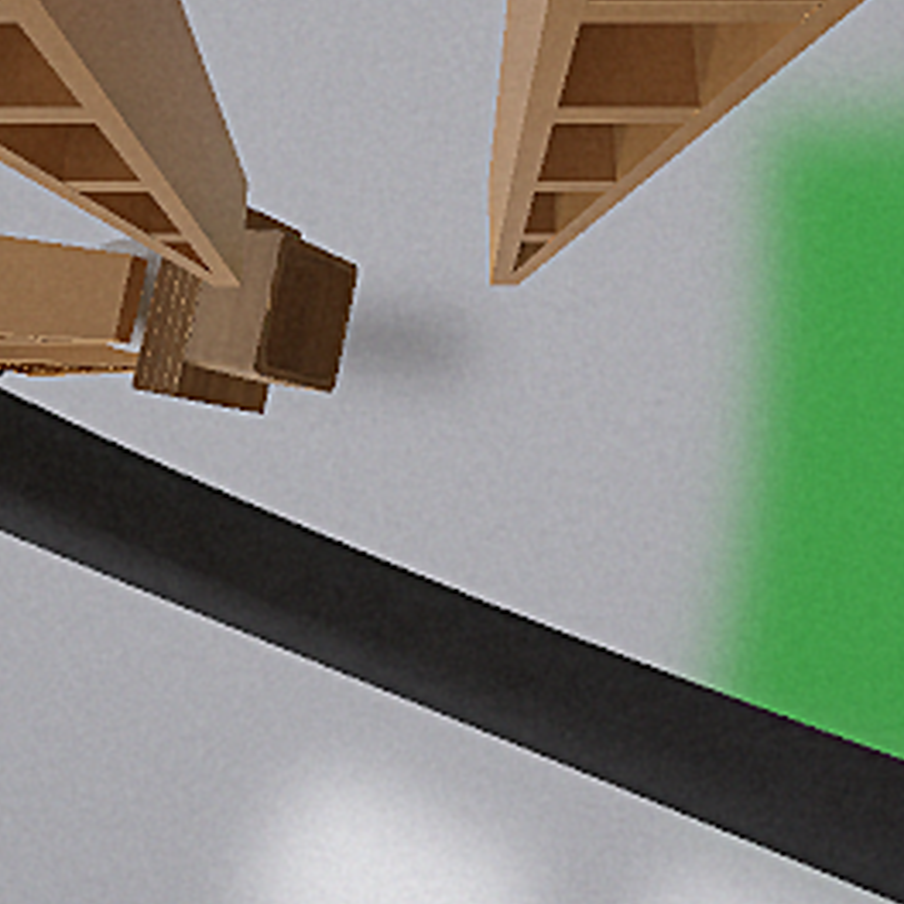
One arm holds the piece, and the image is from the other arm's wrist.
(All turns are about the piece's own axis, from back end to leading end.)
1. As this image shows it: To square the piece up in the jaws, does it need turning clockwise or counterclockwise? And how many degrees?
0°
